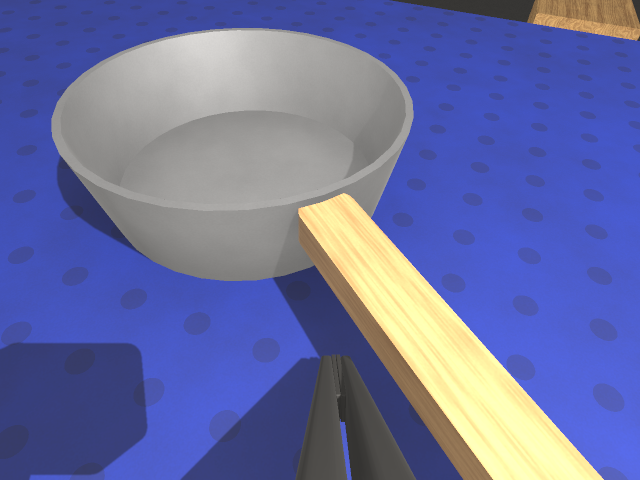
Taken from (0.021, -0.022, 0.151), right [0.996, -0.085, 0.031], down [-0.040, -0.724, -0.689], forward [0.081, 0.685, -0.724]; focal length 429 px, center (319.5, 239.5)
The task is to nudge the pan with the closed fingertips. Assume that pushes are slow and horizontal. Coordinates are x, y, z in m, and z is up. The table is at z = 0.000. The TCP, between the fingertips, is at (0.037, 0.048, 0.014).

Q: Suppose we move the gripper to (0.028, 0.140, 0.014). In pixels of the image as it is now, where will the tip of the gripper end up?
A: (296, 194)

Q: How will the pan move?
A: It slides, and turns counterclockwise by about 10° (seen from above).

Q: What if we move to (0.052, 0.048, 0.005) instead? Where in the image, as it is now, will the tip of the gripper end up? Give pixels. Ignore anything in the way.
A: (374, 373)
